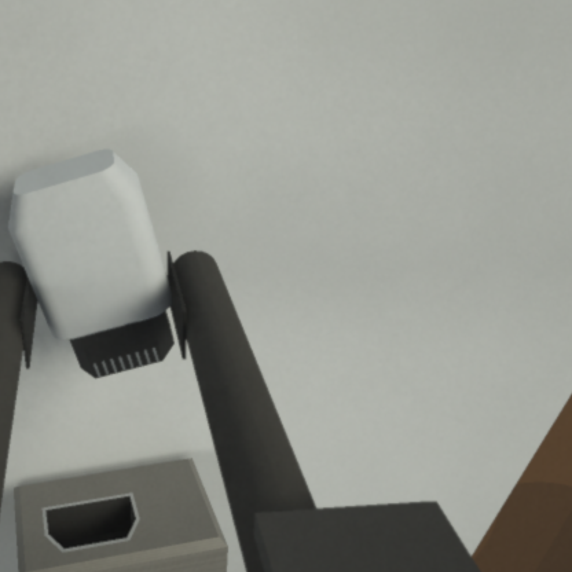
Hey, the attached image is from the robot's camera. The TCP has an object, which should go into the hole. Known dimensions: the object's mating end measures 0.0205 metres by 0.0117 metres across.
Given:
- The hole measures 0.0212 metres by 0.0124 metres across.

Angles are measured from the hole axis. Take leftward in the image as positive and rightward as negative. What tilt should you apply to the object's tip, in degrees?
14.0°
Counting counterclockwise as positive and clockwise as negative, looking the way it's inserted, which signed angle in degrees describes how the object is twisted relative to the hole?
-7.8°
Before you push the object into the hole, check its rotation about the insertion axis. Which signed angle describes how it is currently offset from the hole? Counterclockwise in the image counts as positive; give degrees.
-7.8°
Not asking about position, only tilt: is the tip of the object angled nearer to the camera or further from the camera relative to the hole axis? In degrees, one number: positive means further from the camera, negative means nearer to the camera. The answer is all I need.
1.6
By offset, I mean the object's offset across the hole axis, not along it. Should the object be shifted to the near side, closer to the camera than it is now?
Yes
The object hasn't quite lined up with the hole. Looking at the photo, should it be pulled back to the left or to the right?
It should be pulled back to the left.
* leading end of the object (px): (127, 353)
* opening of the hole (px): (91, 522)
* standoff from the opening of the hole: 47 mm
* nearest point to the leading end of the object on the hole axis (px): (79, 361)
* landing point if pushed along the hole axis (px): (133, 513)
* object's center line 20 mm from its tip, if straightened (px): (124, 269)
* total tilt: 14.1°
